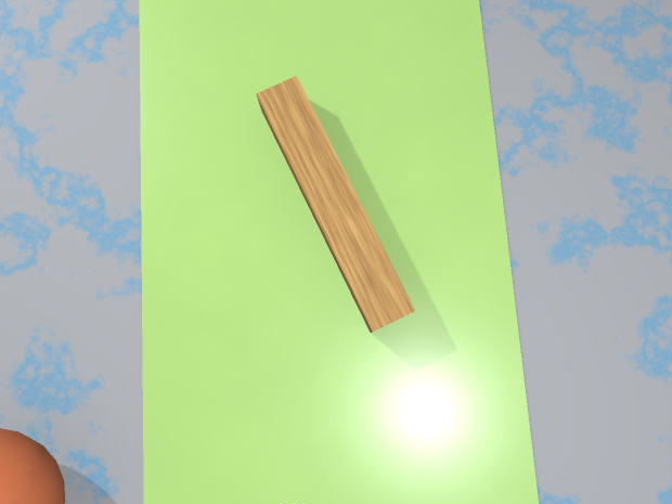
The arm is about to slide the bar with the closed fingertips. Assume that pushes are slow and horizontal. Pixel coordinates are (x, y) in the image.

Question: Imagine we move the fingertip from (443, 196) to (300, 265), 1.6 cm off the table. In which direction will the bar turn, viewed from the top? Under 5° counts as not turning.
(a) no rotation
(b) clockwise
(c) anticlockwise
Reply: b
